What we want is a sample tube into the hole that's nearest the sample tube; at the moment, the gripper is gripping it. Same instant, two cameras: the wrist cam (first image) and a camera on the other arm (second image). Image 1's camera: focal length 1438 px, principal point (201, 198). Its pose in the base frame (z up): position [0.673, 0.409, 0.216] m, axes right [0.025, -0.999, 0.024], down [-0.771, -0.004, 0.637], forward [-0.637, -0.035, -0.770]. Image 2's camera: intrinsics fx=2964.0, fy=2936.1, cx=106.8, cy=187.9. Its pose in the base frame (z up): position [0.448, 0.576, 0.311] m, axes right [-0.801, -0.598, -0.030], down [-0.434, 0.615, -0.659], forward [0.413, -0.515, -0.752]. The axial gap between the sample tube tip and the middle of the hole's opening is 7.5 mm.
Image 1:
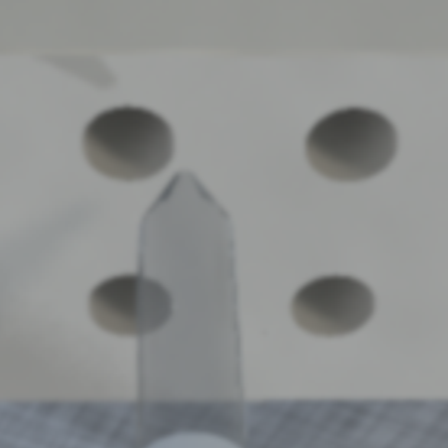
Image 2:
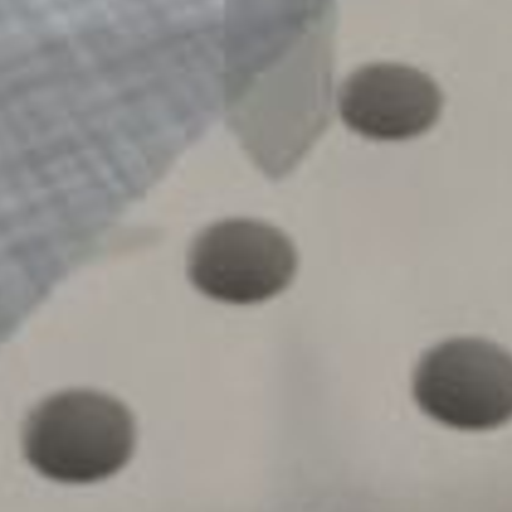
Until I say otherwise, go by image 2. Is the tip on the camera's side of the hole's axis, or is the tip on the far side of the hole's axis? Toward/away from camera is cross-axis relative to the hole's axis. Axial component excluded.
Far side
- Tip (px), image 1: (184, 179)
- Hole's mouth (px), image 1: (128, 144)
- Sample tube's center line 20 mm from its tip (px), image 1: (187, 291)
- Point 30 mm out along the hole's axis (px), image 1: (124, 309)
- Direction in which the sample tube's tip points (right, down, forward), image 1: [-0.02, -0.64, 0.77]
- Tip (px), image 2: (276, 171)
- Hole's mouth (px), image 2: (240, 260)
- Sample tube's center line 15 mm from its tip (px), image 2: (278, 73)
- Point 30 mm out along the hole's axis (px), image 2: (241, 65)
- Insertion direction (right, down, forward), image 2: [0.03, 0.66, 0.75]
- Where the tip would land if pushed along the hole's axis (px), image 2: (275, 217)
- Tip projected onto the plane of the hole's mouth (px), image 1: (183, 141)
